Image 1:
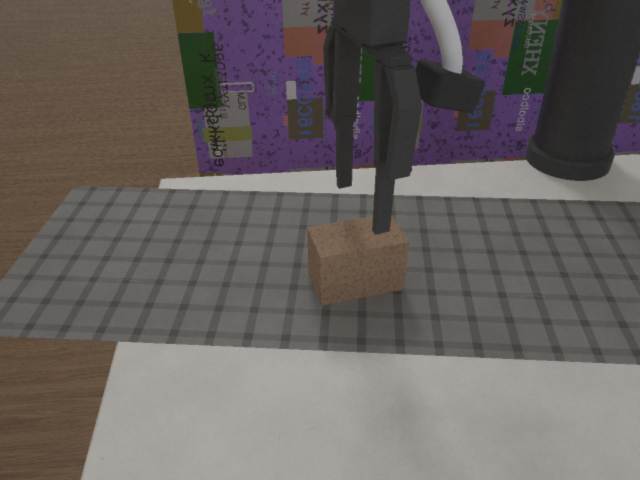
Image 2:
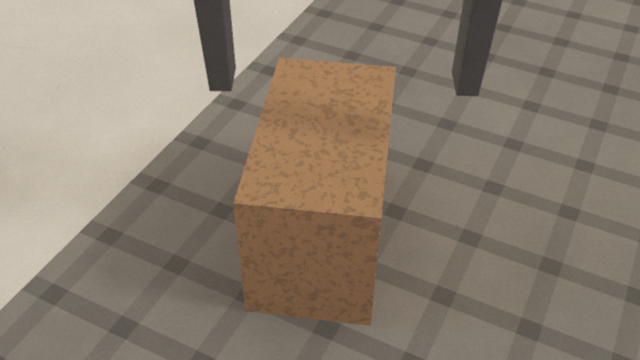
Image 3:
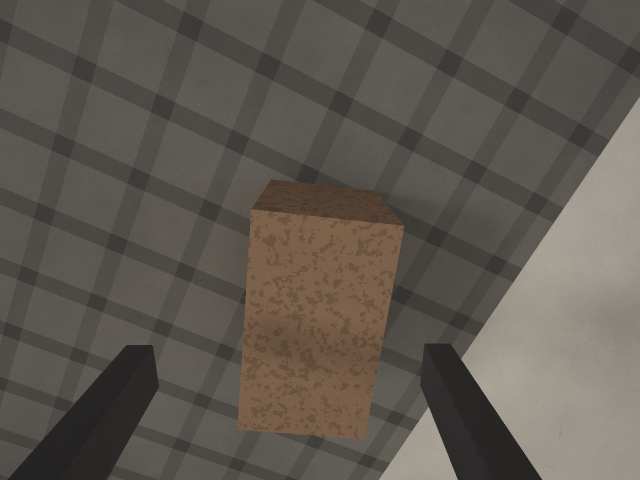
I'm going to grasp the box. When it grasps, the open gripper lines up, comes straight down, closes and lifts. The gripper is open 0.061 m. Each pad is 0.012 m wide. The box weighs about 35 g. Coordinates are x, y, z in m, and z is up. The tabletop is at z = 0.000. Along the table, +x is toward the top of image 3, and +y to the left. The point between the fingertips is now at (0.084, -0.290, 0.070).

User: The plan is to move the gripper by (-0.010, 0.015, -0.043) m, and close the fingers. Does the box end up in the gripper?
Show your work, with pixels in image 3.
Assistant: Open fingertips: (164, 313) and (342, 312)
Their height above the table: 0.027 m
Way in: a finger hits the box at (367, 331).
Answer: No.

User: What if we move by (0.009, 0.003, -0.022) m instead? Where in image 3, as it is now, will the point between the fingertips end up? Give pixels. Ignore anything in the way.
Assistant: (284, 288)

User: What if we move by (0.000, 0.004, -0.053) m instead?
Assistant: (286, 275)

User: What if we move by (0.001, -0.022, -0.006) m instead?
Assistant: (381, 347)

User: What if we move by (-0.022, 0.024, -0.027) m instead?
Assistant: (219, 371)

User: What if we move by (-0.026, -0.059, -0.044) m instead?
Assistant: (461, 349)

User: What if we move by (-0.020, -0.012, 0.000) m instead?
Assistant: (340, 436)
